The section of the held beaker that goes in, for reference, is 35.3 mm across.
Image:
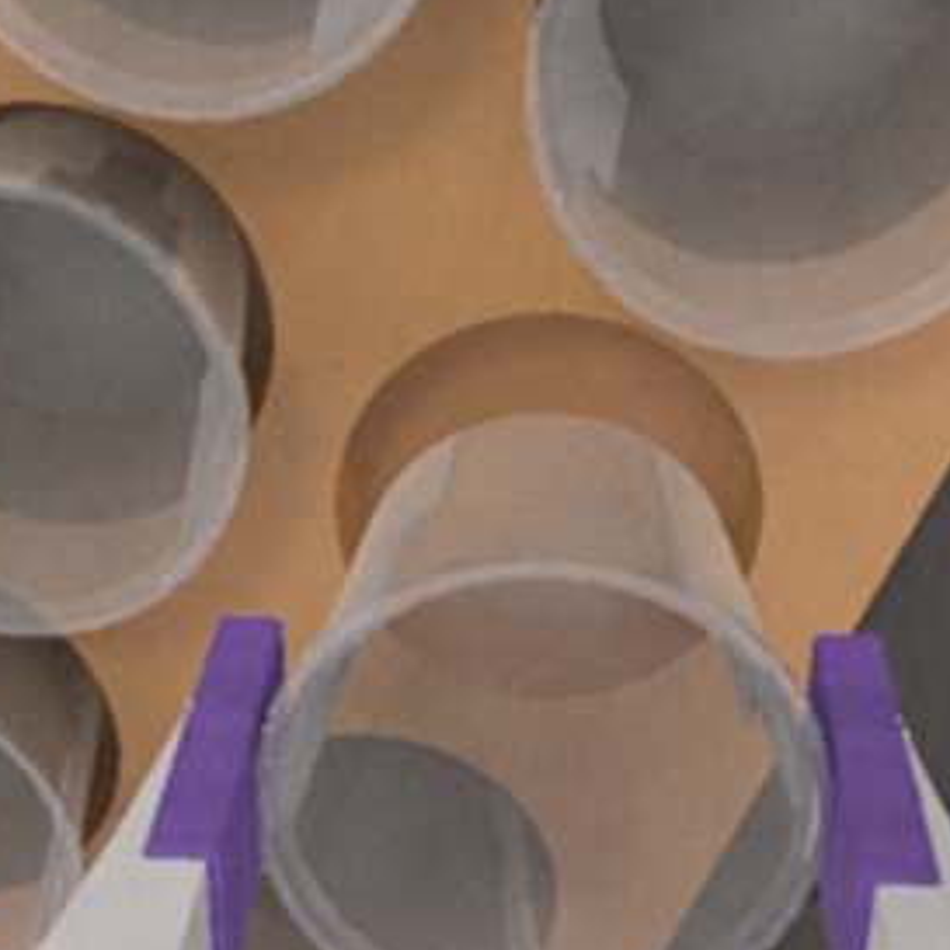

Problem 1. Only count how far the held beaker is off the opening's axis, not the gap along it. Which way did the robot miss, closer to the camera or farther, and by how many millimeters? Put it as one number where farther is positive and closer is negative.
-4.0 mm
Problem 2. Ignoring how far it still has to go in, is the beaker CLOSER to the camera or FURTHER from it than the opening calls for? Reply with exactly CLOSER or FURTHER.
CLOSER
